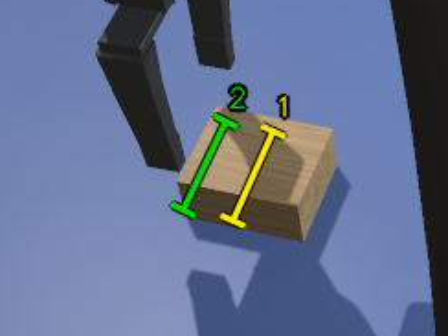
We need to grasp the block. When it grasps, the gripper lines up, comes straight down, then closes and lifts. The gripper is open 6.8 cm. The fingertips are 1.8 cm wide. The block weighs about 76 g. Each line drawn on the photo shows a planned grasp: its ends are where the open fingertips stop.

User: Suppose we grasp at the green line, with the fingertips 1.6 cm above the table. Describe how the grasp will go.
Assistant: It's held firmly, and lifts cleanly.
